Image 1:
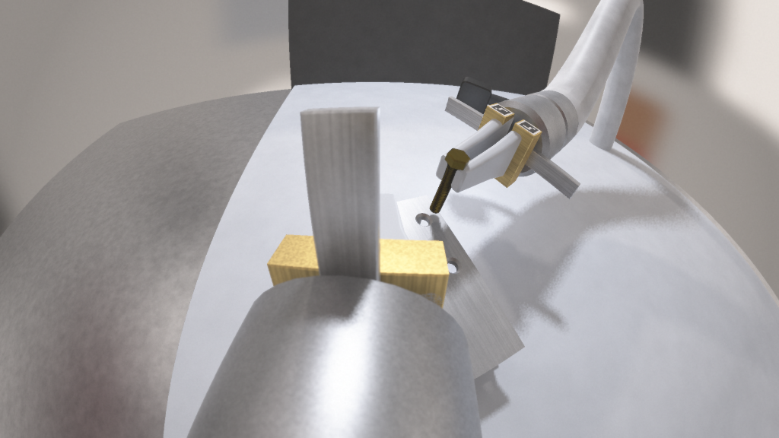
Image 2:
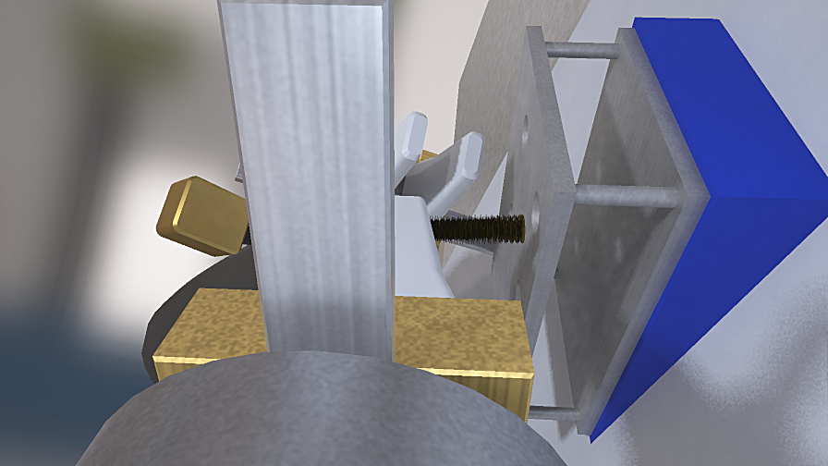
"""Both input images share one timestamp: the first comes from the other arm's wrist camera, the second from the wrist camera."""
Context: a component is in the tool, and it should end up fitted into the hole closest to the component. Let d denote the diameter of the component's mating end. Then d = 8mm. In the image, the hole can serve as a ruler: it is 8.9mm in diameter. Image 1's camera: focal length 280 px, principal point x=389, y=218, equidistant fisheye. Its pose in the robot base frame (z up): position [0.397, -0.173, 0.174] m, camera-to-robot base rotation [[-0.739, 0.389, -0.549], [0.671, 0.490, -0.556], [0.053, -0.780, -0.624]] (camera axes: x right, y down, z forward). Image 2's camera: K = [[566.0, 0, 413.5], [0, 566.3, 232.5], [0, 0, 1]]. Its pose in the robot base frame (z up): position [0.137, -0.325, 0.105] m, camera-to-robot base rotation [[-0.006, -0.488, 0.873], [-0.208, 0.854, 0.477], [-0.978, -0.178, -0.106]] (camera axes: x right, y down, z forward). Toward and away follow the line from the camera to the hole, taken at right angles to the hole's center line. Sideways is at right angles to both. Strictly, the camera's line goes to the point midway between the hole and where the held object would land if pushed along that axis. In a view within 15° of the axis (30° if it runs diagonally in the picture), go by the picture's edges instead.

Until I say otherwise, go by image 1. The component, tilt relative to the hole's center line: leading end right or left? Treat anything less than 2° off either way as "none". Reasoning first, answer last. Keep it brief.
Leading end at x=434, y=209
30 mm back along its center line: x=448, y=178
If it were straight, that would be at x=446, y=176
The difference has a component of 2.4 px right
At about 1.62 px/mm, that's 2.4 / 1.62 = 1.5 mm
Its tail end leans asin(1.5 / 30) = 3° that way, so its leading end points left
Answer: left
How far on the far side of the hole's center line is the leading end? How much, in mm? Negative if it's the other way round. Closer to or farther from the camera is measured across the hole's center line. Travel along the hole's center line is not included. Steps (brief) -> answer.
Image 1: leading end at x=434, y=209, hole at x=424, y=219
Image 2: leading end at x=523, y=228, hole at x=535, y=213
Let g be the gap along the axis, d the offset away from image 1's camera, and s the offset to the right in image 1
s ≈ 4.5 mm
In image 1 it looks 9.1 mm out along the axis: 0.68 g + 0.73 d - 0.01 s = 9.1
In image 2 it looks 2.9 mm out along the axis: 0.99 g - 0.17 d - 0.01 s = 2.9
Solving: g = 4.4 mm, d = 8.4 mm
Answer: 8.4
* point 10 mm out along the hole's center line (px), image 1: x=427, y=209
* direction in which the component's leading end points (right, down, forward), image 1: [-0.18, 0.61, 0.77]
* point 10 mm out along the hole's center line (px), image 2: x=499, y=211
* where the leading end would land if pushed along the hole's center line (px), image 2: x=540, y=229
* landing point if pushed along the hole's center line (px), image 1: x=433, y=213
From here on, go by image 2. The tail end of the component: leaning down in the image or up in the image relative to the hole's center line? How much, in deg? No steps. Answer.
3° down
